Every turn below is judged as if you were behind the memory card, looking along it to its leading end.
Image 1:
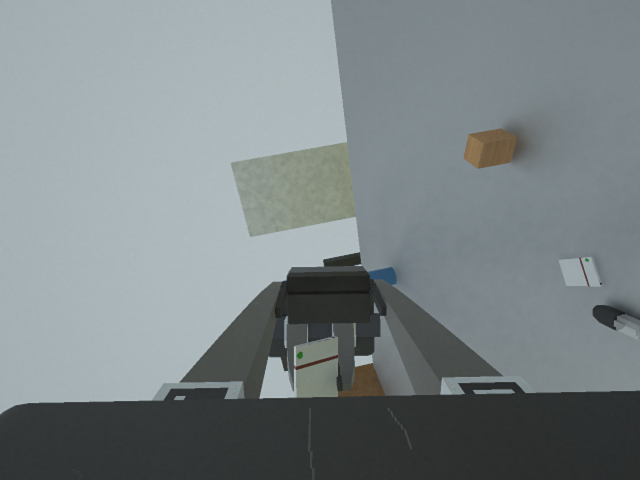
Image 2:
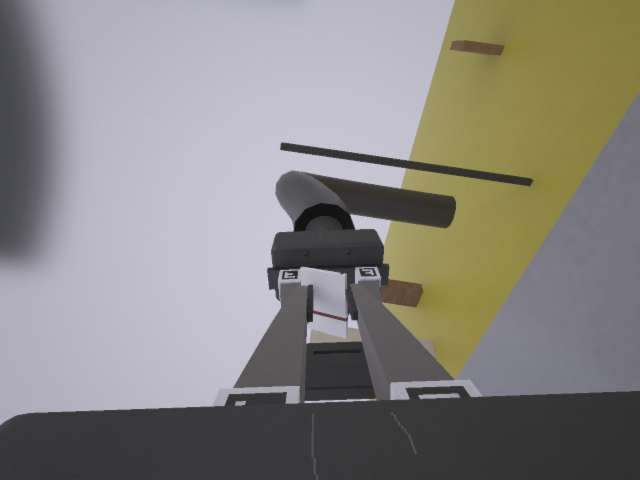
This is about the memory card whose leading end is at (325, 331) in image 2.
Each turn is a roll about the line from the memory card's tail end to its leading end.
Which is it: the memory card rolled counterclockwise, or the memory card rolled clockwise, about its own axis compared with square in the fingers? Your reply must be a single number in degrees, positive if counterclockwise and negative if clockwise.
-31.9
